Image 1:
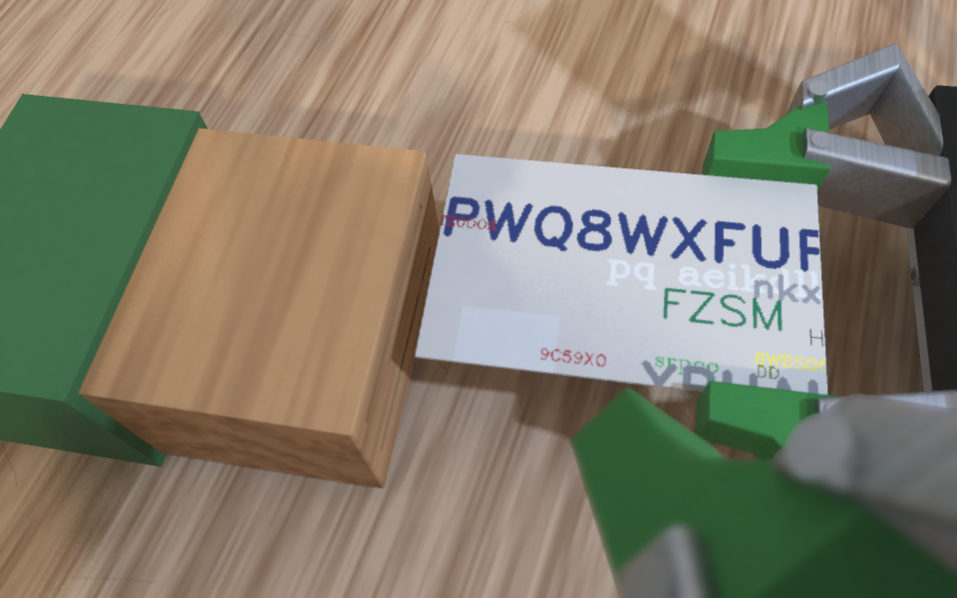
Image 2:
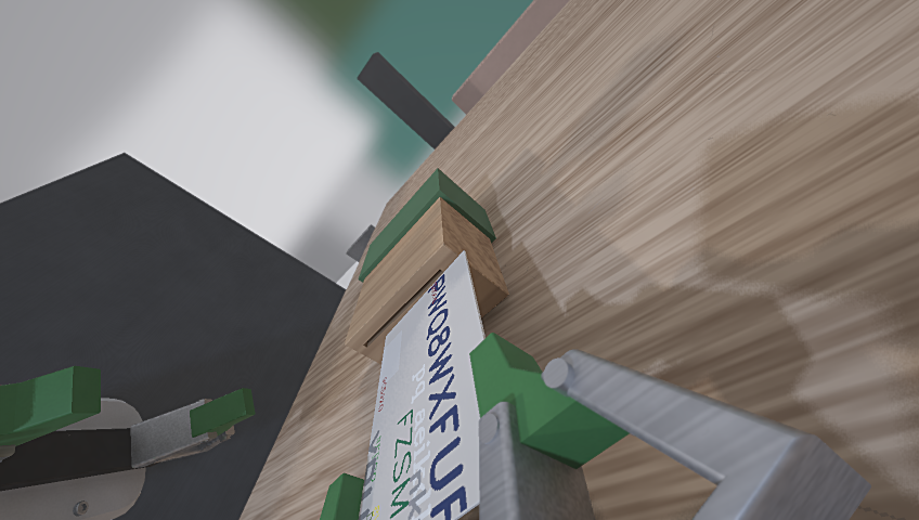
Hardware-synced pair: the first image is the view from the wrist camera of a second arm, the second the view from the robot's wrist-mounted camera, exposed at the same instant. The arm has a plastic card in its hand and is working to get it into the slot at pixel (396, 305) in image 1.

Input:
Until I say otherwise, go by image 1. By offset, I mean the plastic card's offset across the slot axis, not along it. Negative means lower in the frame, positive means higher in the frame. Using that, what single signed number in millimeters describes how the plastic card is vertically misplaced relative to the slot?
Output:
+13.9 mm

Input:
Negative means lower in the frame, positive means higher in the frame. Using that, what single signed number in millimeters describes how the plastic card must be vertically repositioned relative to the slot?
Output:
-13.9 mm

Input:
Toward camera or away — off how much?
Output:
7.6 mm away from the camera.

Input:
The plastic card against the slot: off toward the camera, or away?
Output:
away

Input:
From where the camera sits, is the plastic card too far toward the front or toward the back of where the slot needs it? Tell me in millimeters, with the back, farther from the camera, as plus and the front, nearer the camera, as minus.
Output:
+7.6 mm
